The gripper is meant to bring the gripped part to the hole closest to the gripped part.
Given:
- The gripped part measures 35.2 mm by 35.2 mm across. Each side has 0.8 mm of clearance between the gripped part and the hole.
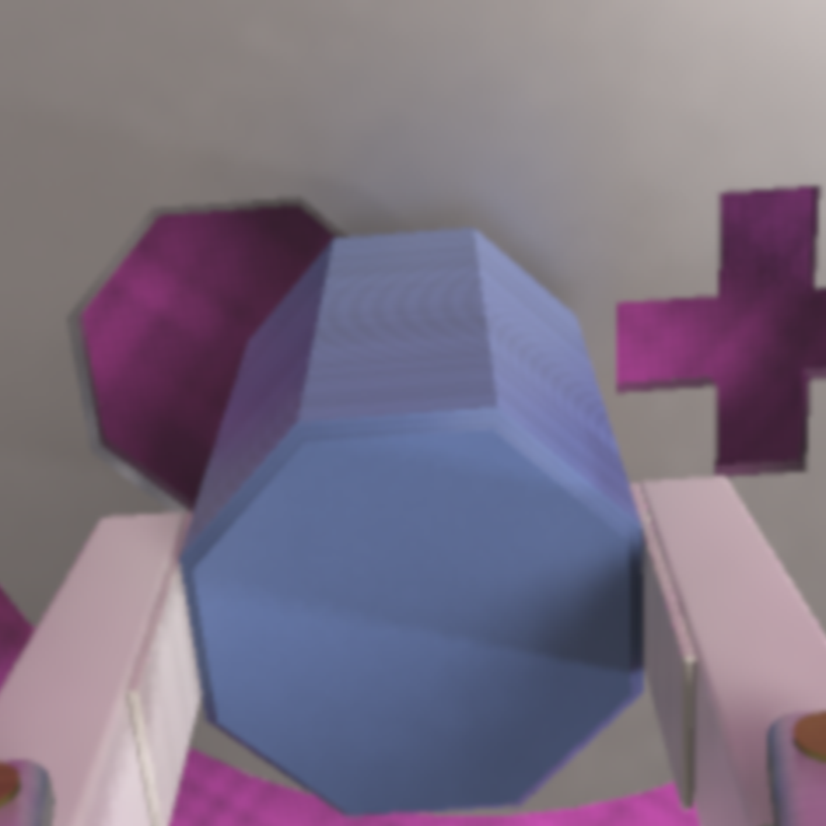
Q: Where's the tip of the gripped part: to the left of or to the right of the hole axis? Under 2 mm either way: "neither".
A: Right

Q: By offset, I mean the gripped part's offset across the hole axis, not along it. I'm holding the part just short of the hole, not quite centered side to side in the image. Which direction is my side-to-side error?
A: Rightward.
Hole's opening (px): (248, 374)
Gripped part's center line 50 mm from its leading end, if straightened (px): (416, 600)
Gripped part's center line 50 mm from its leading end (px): (416, 600)
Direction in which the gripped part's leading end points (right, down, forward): [0.01, -0.45, 0.89]
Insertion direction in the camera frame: [0.01, -0.45, 0.89]
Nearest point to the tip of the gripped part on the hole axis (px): (244, 386)
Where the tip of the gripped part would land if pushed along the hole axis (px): (416, 376)
